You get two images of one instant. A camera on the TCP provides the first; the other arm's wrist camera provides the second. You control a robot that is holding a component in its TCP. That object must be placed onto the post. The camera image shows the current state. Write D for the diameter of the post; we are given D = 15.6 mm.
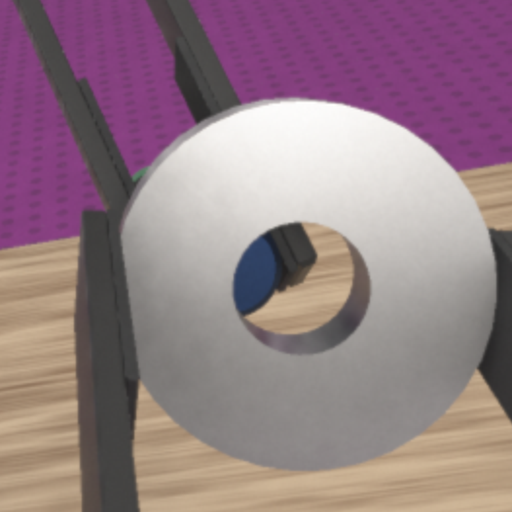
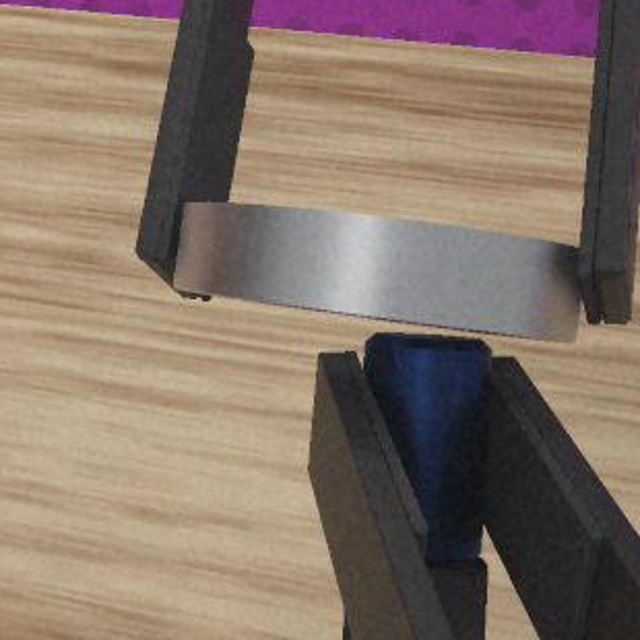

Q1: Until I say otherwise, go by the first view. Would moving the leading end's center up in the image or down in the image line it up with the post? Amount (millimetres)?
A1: 0 mm
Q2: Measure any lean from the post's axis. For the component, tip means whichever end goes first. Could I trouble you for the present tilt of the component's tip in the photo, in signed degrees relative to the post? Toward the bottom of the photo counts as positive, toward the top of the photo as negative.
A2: -2°
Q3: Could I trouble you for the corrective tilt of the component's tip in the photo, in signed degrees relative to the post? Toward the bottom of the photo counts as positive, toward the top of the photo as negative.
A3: +2°
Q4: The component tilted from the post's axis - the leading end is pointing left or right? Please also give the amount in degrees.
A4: 5° right
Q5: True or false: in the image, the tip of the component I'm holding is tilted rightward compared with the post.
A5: True
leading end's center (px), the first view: [288, 272]
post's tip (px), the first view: [230, 268]
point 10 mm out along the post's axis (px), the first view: [243, 280]
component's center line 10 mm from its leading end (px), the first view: [299, 286]
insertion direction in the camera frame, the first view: [0.04, -0.05, 1.00]
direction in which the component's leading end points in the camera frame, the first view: [0.12, -0.08, 0.99]
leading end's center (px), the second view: [366, 314]
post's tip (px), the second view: [427, 336]
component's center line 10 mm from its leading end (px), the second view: [376, 238]
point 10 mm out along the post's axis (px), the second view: [431, 258]
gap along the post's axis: 2 mm
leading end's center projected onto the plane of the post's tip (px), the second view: [365, 332]
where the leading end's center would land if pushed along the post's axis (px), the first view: [284, 269]
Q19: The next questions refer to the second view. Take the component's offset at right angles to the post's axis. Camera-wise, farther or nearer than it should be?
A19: Farther
